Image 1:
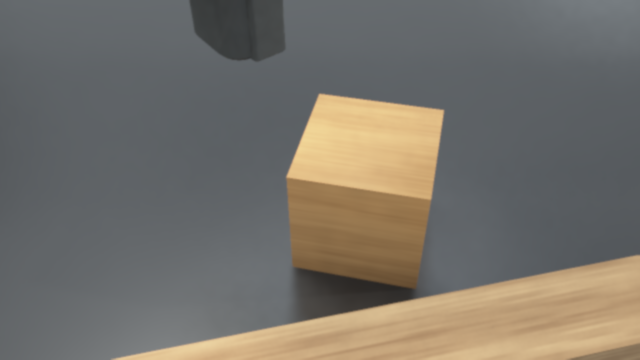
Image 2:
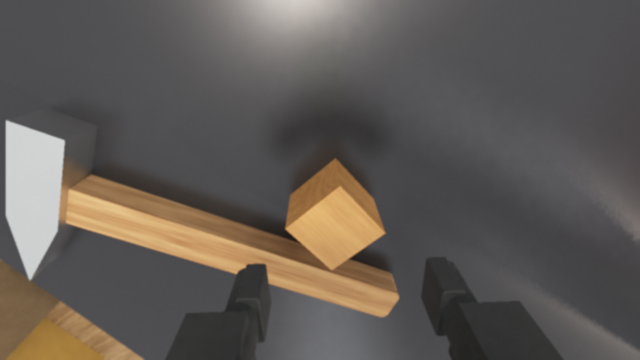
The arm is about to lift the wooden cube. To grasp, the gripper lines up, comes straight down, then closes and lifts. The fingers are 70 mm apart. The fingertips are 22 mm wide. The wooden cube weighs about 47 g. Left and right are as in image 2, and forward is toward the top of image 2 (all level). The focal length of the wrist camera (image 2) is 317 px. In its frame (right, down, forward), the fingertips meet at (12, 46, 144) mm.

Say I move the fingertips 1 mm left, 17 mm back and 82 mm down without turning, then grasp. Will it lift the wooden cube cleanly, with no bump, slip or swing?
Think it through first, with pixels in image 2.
Open fingertips: (284, 219) and (382, 215)
Their height above the table: 10 mm
Way in: clear.
The fingers overlap it by 33 mm from their tips.
Width at the pads: 57 mm
Once gripped, the pads press on it about 15° from head-on.
Weight: about 47 g
Center of mass: (333, 212), 11 mm horizontally from the middle of where it's gripped
The pads can hold that.
Answer: Yes
